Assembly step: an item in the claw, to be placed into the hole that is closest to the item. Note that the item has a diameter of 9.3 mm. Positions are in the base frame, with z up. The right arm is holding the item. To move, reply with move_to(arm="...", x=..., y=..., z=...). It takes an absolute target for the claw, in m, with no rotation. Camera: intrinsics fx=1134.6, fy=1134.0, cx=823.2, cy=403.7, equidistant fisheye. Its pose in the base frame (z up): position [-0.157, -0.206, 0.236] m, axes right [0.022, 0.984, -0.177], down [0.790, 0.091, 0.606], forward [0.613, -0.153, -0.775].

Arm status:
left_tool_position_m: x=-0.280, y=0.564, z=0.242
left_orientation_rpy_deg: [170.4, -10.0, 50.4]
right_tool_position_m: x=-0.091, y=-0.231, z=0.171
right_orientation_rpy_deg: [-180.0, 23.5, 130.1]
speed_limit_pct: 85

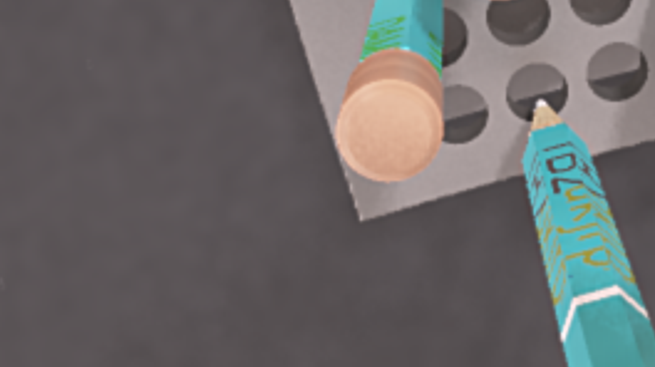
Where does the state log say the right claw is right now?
x=-0.091, y=-0.231, z=0.171

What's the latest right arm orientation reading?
[-180.0, 23.5, 130.1]

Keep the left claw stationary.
move_to(arm="left", x=-0.280, y=0.564, z=0.242)

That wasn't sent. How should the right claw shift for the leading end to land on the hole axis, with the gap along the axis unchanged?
move_to(arm="right", x=-0.092, y=-0.231, z=0.171)
